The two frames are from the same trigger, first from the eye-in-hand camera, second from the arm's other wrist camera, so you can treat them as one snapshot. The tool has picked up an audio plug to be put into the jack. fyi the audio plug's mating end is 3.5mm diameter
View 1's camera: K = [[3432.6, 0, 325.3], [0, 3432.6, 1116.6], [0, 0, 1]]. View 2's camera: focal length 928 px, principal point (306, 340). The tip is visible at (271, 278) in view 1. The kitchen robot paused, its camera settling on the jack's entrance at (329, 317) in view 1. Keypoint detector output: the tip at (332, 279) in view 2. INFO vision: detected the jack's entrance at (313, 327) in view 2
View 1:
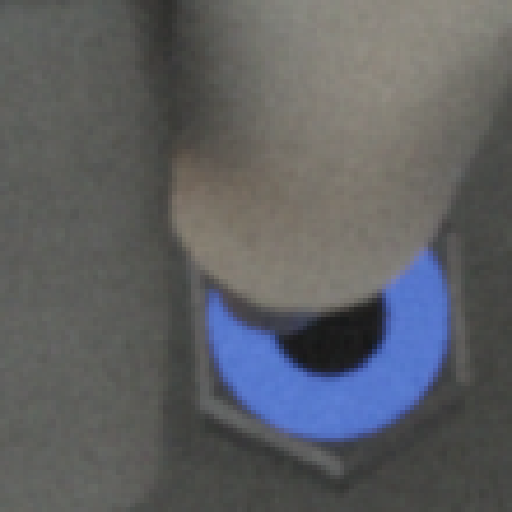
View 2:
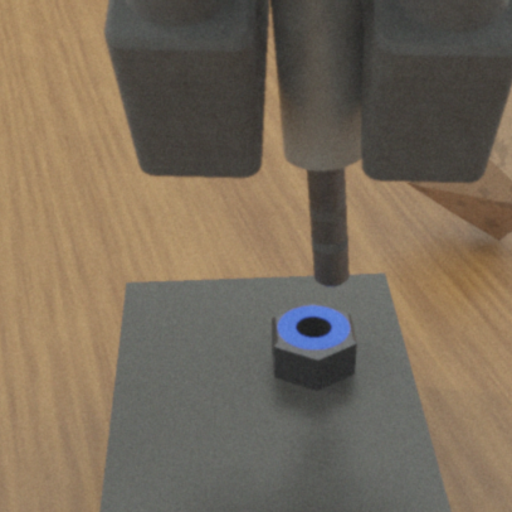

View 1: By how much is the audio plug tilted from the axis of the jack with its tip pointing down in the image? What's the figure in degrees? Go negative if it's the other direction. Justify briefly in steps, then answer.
Tip at (271, 278)
20 mm back along its center line: (323, 100)
If it were straight, that would be at (255, 111)
The difference has a component of 11.6 px up in the image
At about 43.58 px/mm, that's 11.6 / 43.58 = 0.3 mm
Its rear end leans asin(0.3 / 20) = 1° that way, so its tip points down in the image
=> 1
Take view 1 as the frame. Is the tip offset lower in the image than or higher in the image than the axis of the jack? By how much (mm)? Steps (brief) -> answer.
Tip at (271, 278), jack at (329, 317)
Gap along the axis ≈ 5.9 mm
Pushed straight in, it lands at (274, 315)
Its miss has a component of 2.1 px up in the image
Scale that way ≈ 32.83 px/mm
Offset = 2.1 / 32.83 = 0.1 mm
=> 0.1 mm higher
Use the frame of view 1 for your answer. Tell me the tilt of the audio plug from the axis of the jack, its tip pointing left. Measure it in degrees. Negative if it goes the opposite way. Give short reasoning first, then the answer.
Tip at (271, 278)
20 mm back along its center line: (323, 100)
If it were straight, that would be at (255, 111)
The difference has a component of 68.1 px right
At about 43.0 px/mm, that's 68.1 / 43.0 = 1.6 mm
Its rear end leans asin(1.6 / 20) = 5° that way, so its tip points left
=> 5
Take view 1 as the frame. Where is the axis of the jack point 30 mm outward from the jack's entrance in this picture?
(327, 68)
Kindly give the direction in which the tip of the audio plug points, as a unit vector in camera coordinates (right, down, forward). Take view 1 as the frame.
[-0.08, -0.04, 1.00]
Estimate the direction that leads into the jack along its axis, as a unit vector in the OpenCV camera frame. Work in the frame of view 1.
[0.00, -0.05, 1.00]
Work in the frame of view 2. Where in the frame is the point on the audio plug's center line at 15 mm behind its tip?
(324, 140)
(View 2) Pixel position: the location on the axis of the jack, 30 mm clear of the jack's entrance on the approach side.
(321, 36)
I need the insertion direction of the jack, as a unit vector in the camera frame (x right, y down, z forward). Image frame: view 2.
[-0.02, 0.79, 0.61]
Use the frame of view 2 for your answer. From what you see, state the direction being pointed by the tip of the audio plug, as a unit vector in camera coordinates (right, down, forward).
[0.06, 0.78, 0.62]
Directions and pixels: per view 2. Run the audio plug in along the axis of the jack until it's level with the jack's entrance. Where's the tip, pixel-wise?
(330, 327)
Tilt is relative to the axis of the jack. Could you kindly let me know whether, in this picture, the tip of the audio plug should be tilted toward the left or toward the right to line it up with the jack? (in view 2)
The tip should be tilted toward the left.
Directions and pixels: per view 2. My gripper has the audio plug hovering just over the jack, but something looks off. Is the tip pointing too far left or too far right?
Too far right.
